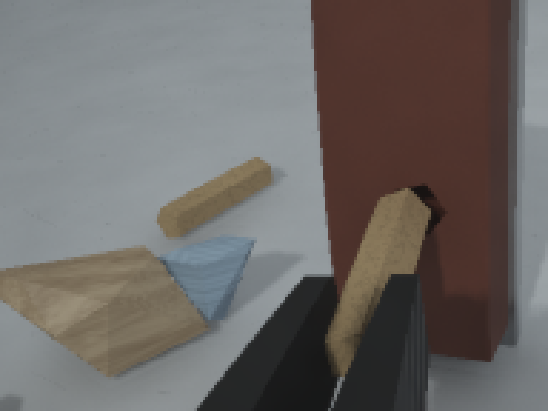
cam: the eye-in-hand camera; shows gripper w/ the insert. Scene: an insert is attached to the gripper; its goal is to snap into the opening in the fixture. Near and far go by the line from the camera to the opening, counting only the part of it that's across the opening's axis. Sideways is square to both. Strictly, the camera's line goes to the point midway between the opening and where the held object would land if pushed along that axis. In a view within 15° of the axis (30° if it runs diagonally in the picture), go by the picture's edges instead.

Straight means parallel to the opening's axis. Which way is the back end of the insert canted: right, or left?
It's canted right.
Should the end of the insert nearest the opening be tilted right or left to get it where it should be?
right
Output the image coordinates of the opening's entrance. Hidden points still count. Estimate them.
(418, 209)
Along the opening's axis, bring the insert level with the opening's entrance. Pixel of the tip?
(405, 209)
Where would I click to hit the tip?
(403, 211)
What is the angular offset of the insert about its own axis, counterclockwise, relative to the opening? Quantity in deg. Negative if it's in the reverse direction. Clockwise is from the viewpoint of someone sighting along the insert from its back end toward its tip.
3
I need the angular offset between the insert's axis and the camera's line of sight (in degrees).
33 deg
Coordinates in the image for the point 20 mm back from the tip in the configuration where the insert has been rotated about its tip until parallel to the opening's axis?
(368, 252)
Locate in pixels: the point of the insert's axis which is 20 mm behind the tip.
(386, 263)
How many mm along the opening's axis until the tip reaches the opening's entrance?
1 mm
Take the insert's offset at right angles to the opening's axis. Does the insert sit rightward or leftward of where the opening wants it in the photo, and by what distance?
Leftward, 2 mm
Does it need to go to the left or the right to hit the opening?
right
